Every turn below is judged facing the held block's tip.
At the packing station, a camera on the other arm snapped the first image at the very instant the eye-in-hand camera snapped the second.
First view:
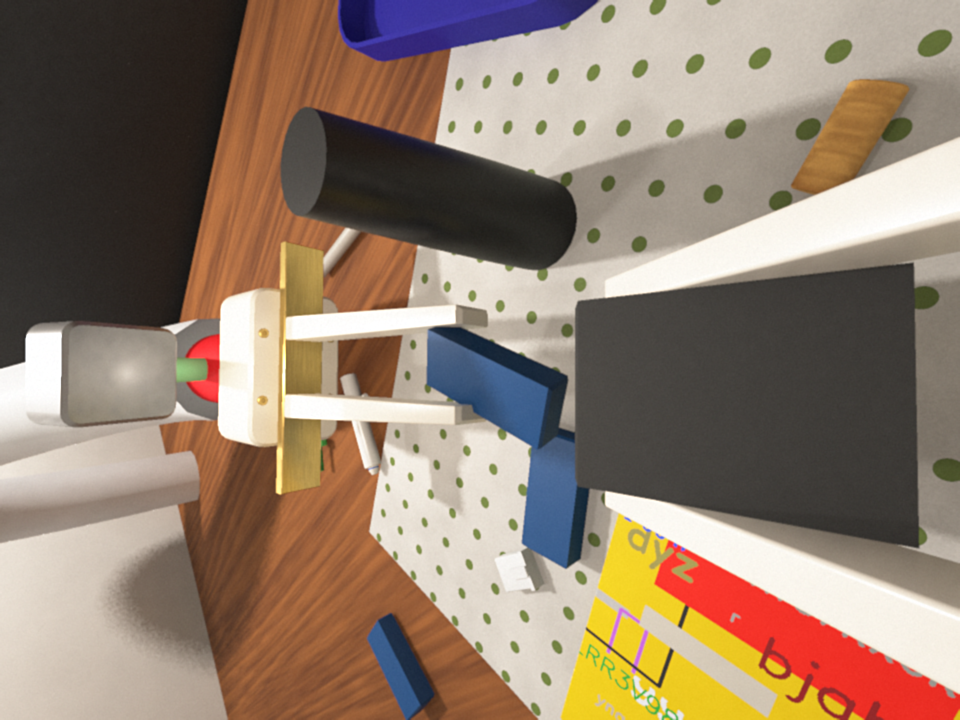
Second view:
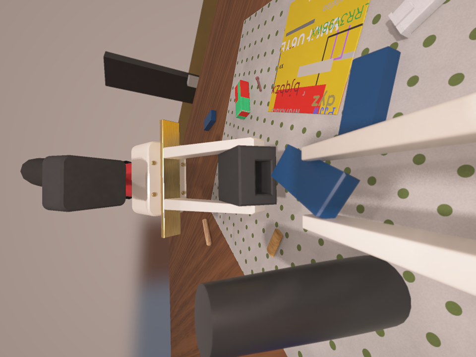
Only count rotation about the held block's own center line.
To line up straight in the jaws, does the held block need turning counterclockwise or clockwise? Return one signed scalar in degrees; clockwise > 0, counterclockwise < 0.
+22
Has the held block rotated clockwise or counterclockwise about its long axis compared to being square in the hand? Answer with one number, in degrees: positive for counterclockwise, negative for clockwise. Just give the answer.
+22
